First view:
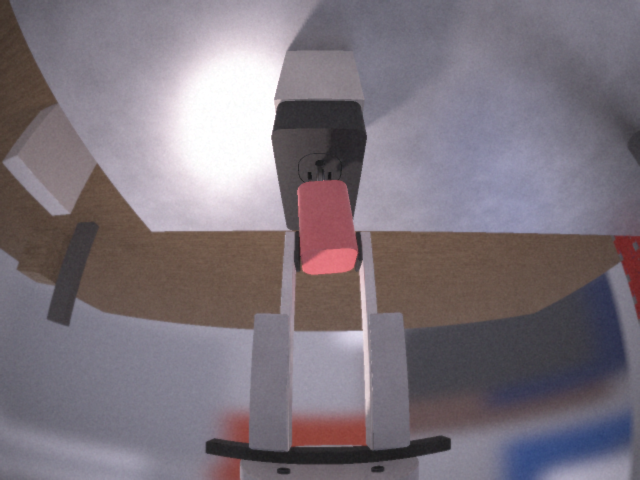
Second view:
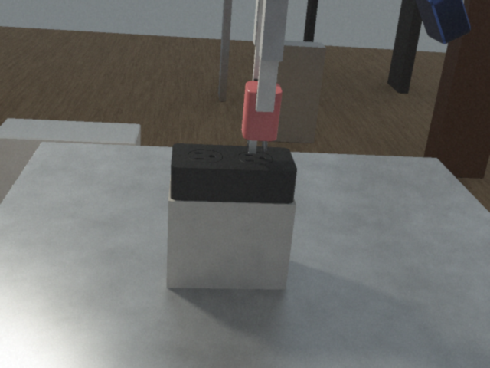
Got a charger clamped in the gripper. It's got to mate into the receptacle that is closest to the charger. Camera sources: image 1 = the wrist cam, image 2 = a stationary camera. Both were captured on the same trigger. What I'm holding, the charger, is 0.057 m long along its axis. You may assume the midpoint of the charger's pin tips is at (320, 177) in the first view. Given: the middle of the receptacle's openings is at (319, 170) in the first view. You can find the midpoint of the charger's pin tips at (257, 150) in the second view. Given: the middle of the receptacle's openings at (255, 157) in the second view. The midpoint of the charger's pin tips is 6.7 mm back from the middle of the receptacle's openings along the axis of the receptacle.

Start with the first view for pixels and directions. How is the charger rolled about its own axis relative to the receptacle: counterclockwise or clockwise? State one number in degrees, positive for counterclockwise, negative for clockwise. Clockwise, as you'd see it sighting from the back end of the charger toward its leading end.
0

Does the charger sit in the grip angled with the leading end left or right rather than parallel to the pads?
left

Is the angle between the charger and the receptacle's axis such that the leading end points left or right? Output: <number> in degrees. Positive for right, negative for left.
-5

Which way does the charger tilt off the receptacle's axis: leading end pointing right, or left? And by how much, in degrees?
left, 5 degrees
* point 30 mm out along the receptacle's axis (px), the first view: (319, 208)
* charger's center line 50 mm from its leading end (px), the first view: (328, 250)
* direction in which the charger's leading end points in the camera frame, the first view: [-0.08, -0.86, 0.50]
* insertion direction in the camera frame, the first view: [0.00, -0.87, 0.50]
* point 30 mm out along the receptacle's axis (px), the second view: (258, 124)
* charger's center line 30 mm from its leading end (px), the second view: (260, 118)
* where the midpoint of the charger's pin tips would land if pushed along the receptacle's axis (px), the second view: (256, 158)
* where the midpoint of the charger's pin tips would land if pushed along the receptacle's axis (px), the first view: (320, 169)

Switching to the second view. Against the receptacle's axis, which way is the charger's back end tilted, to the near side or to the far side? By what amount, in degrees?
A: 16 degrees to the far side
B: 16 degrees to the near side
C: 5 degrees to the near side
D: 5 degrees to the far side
C

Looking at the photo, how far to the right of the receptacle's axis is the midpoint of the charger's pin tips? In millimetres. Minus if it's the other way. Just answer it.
1
